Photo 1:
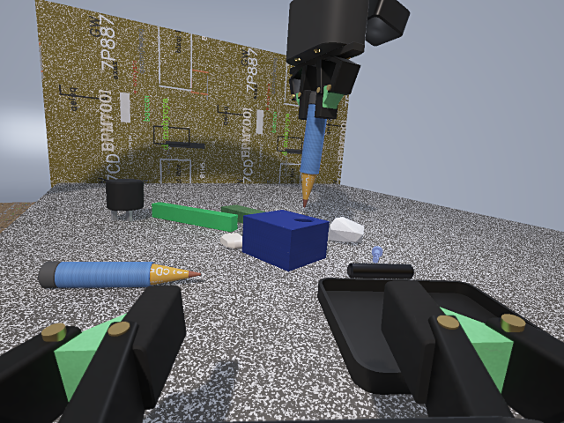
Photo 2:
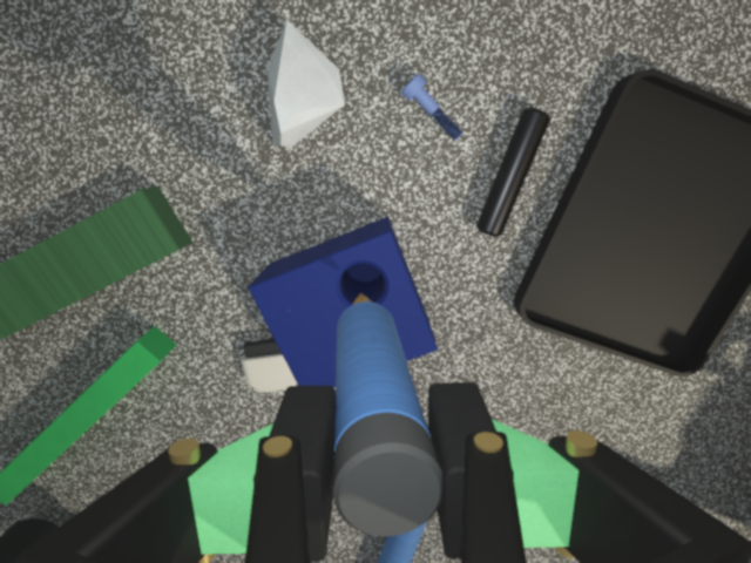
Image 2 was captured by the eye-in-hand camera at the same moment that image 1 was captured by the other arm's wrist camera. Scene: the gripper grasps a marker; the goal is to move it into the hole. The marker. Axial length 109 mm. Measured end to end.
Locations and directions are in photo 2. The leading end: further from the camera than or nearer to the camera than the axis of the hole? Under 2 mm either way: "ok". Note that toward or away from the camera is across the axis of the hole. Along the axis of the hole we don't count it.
ok

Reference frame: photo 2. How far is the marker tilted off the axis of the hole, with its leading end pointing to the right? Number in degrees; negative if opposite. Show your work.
Leading end at (361, 295)
50 mm back along its center line: (368, 347)
If it were straight, that would be at (355, 351)
The difference has a component of 12.9 px to the right
At about 3.41 px/mm, that's 12.9 / 3.41 = 3.8 mm
Its rear end leans asin(3.8 / 50) = 4° that way, so its leading end points to the left
Answer: -4

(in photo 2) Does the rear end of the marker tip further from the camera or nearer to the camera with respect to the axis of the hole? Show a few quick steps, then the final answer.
If it were straight, the marker would be seen about 19° from end-on
It's seen about 18° from end-on
Its rear end leans 19 - 18 = 1° nearer to the camera, so its leading end points further from the camera
Answer: Nearer
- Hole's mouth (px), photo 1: (303, 219)
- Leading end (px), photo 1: (304, 207)
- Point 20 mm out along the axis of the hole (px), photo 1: (304, 200)
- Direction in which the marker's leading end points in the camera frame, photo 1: [-0.12, 0.96, 0.26]
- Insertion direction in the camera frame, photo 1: [-0.06, 0.98, 0.20]
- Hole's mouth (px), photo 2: (362, 286)
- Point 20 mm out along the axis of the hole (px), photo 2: (360, 302)
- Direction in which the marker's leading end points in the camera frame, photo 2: [-0.09, -0.27, 0.96]
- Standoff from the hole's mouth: 12.4 mm
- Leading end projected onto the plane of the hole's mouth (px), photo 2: (362, 286)
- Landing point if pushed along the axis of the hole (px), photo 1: (303, 219)
